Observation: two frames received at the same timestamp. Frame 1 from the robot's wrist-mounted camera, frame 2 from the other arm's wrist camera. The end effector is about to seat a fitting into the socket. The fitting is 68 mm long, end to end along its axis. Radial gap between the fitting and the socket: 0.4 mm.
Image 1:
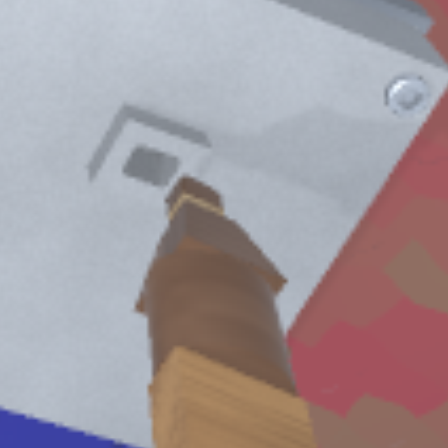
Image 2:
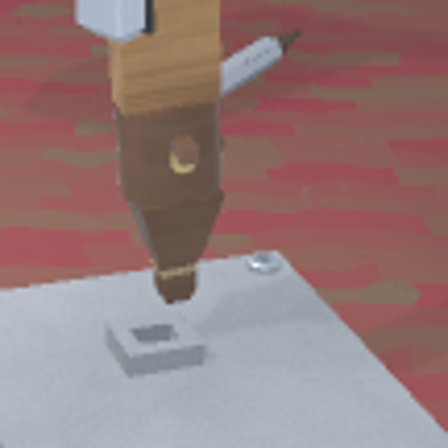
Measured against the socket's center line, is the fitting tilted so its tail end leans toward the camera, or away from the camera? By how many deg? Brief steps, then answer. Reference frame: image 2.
Tip at (175, 297)
50 mm back along its center line: (164, 32)
If it were straight, that would be at (192, 24)
The difference has a component of 8.2 px toward the camera
At about 2.2 px/mm, that's 8.2 / 2.2 = 3.7 mm
Its tail end leans asin(3.7 / 50) = 4° that way, so its tip points away from the camera
=> Toward, 4 degrees
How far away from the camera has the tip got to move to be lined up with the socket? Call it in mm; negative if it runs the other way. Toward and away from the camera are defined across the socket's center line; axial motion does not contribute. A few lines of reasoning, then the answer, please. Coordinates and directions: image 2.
Image 2: tip at (175, 297), socket at (155, 333)
Image 1: tip at (191, 187), socket at (151, 167)
Let g be the gap along the axis, d the offset away from image 2's camera, and s the offset to the right in image 2
s ≈ 3.1 mm
In image 2 it looks 6.3 mm out along the axis: 0.86 g + 0.52 d = 6.3
In image 1 it looks 4.4 mm across the axis (right is positive): 0.91 d + 0.42 s = 4.4
Solving: g = 5.3 mm, d = 3.4 mm
=> -3.4
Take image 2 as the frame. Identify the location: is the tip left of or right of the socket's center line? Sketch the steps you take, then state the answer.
Tip at (175, 297), socket at (155, 333)
Gap along the axis ≈ 5.3 mm
Pushed straight in, it lands at (174, 324)
Its miss has a component of 18.2 px right
Scale that way ≈ 5.82 px/mm
Offset = 18.2 / 5.82 = 3.1 mm
=> Right
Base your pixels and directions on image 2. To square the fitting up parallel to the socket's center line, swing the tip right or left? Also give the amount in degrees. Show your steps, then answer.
Tip at (175, 297)
50 mm back along its center line: (164, 32)
If it were straight, that would be at (192, 24)
The difference has a component of 27.8 px left
At about 6.42 px/mm, that's 27.8 / 6.42 = 4.3 mm
Its tail end leans asin(4.3 / 50) = 5° that way, so its tip points right
=> Left, 5 degrees
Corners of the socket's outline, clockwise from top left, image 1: (137, 143), (183, 160), (165, 189), (120, 174)
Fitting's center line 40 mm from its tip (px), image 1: (228, 404)
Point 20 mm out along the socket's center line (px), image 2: (161, 230)
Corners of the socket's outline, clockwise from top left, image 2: (129, 328), (169, 322), (181, 337), (140, 344)
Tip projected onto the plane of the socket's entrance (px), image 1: (183, 165)
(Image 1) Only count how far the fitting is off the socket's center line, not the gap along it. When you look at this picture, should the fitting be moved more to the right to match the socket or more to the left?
left
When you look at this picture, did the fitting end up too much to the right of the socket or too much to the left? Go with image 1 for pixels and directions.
right
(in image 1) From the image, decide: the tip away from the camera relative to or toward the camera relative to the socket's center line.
Away
